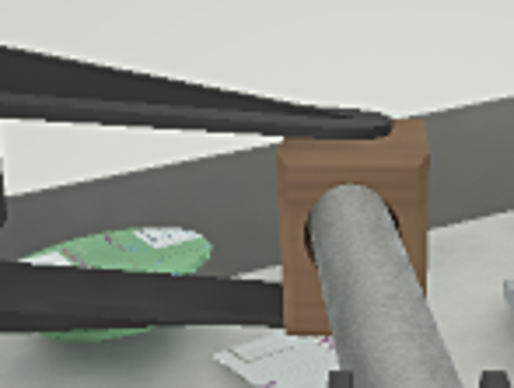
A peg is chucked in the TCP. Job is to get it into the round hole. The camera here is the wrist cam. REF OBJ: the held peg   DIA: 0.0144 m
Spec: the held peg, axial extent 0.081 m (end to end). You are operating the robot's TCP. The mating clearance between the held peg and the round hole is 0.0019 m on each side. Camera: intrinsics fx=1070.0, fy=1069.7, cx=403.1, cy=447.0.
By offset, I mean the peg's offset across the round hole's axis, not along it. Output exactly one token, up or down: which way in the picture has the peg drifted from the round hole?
up
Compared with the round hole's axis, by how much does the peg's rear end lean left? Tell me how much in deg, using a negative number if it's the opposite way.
-8
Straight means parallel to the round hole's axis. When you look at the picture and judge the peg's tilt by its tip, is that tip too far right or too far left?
The tip is too far left.
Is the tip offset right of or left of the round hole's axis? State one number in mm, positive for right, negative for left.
-0.2
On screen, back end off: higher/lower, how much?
Lower, 4°
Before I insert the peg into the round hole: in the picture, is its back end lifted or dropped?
Dropped
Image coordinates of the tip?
(349, 224)
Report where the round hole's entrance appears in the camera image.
(352, 237)
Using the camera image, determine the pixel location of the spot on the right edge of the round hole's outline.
(401, 237)
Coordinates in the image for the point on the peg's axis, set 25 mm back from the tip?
(366, 276)
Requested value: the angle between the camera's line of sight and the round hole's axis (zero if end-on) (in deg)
15
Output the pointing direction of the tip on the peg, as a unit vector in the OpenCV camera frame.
[-0.15, -0.50, 0.85]
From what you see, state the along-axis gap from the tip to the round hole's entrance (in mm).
8.7
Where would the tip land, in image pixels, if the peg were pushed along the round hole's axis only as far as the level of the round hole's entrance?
(351, 212)
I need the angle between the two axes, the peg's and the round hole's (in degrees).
9
